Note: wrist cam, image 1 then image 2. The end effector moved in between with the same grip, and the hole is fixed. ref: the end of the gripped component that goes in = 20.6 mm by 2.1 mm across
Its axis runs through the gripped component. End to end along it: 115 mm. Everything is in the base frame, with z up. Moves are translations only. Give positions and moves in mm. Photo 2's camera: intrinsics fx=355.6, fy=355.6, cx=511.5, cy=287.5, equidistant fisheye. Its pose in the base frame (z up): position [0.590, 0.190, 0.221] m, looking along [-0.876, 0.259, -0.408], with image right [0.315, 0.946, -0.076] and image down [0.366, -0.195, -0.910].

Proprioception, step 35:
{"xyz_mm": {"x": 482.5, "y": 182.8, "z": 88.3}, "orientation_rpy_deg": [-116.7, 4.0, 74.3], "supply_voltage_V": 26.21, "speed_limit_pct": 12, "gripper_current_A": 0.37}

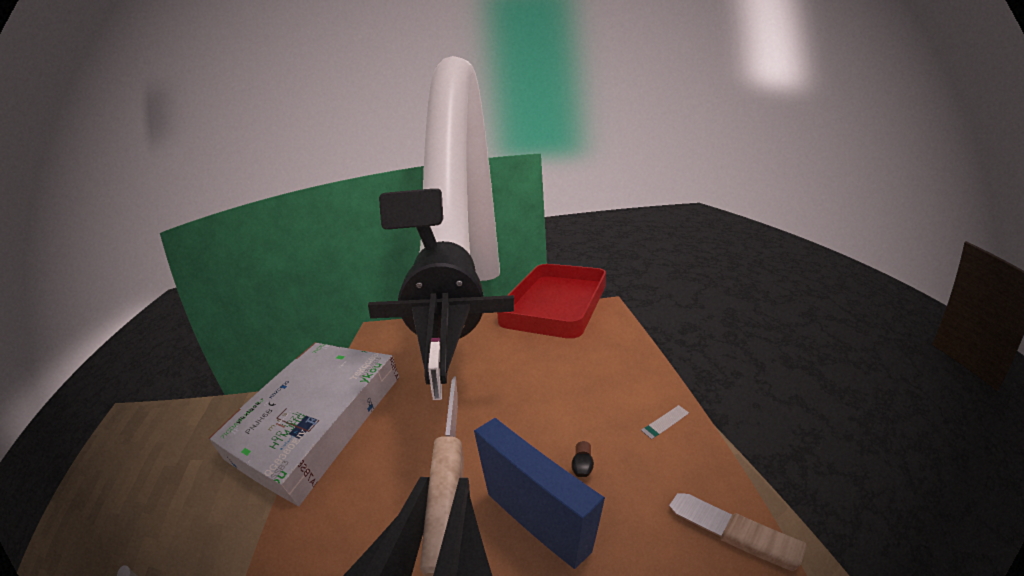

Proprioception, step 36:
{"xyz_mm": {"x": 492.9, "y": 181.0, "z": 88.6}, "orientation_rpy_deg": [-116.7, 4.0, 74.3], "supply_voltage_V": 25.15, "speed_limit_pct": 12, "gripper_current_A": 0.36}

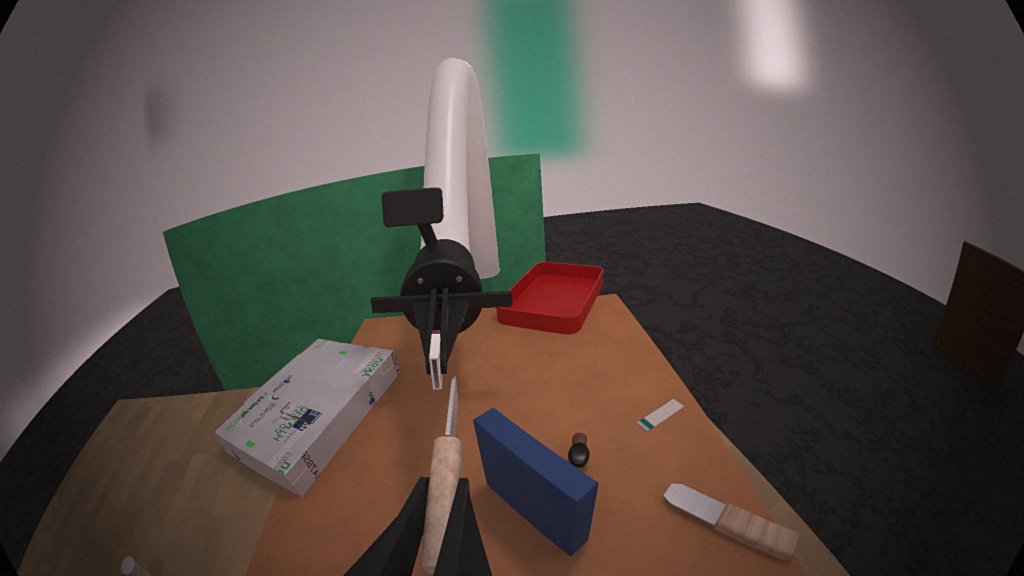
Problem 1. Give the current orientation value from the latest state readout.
[-116.7, 4.0, 74.3]
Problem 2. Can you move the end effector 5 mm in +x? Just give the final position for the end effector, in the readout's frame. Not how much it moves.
{"x": 497.9, "y": 181.0, "z": 88.6}
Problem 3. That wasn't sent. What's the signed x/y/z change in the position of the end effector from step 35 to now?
{"x": 10.4, "y": -1.8, "z": 0.3}
